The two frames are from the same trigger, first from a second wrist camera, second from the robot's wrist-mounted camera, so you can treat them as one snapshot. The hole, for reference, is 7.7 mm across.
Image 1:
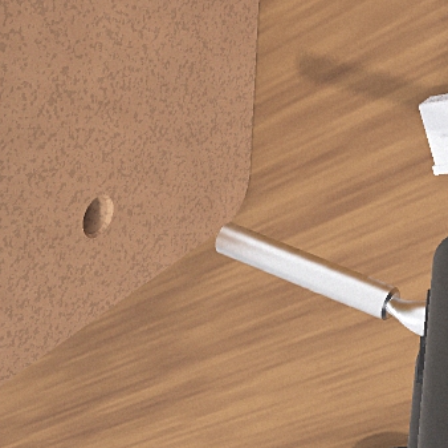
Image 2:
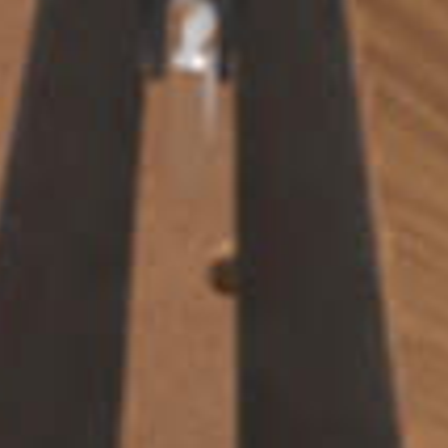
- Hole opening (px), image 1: (98, 216)
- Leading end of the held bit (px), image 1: (223, 236)
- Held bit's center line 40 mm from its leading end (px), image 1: (407, 310)
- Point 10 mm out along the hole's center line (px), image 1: (140, 231)
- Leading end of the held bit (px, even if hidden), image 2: (191, 179)
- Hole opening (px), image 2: (233, 270)
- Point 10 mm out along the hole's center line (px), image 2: (235, 238)
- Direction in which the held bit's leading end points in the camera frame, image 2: [-0.04, 0.62, 0.78]
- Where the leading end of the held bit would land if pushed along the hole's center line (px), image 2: (191, 282)
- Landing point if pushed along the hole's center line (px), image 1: (91, 191)
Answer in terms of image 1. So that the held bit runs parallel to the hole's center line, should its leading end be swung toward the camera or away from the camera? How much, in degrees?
Toward, 4°
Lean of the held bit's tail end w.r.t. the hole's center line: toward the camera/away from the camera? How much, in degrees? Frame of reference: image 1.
Toward, 4°
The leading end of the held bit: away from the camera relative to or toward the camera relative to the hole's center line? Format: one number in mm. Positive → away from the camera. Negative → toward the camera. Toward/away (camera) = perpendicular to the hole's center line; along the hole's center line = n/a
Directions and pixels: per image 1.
-5
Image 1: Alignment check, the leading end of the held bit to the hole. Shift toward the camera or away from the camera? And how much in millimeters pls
Away, 5 mm
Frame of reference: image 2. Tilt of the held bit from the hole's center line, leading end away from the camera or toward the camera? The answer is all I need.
Away
